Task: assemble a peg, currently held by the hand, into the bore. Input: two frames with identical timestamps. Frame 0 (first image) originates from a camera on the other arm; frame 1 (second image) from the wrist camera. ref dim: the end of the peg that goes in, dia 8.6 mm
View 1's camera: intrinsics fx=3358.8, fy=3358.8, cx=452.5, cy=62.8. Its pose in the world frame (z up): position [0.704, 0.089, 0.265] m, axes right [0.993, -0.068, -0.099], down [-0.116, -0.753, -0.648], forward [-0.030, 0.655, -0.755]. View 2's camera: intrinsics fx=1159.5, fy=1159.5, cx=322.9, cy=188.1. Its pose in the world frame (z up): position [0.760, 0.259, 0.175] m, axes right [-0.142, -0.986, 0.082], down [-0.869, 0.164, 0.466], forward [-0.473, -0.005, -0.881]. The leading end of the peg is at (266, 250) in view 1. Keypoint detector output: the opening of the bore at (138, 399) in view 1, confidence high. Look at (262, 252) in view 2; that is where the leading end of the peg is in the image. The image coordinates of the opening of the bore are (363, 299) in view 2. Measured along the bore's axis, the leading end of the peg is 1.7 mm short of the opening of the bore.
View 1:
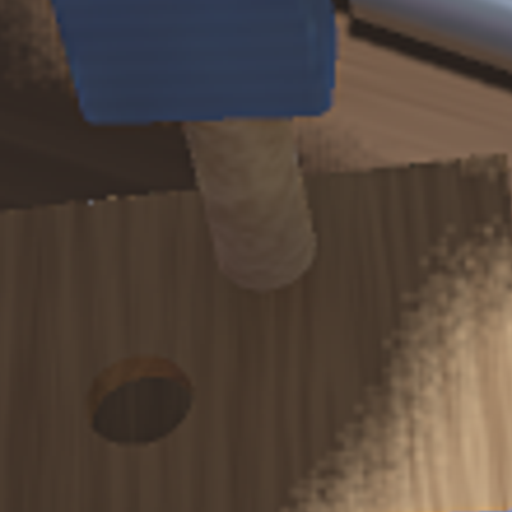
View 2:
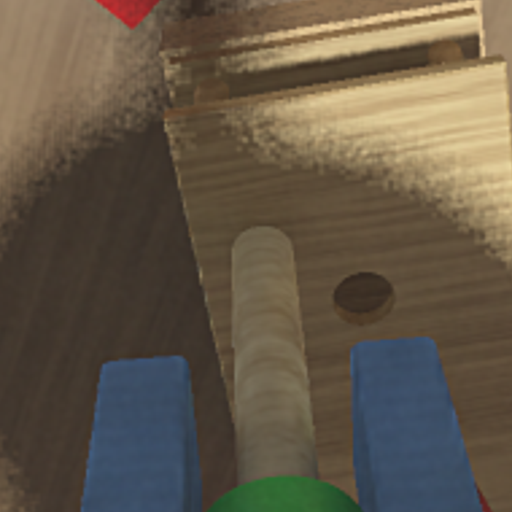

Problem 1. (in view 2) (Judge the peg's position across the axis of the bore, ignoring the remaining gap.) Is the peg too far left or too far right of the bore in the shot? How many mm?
Left, 13 mm
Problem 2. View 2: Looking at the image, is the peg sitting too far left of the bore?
Yes
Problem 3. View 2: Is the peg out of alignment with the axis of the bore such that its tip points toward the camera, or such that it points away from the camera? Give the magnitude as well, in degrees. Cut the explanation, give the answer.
0°
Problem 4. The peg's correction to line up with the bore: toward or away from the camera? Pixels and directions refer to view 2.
Away
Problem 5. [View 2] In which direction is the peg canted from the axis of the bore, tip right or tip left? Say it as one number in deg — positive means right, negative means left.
0
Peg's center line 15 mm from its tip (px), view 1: (241, 141)
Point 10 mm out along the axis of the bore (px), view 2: (372, 339)
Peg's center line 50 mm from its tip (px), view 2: (280, 508)
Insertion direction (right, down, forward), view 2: [-0.08, -0.47, 0.88]
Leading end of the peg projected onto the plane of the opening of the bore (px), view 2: (261, 246)
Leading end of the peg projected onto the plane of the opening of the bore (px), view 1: (269, 262)
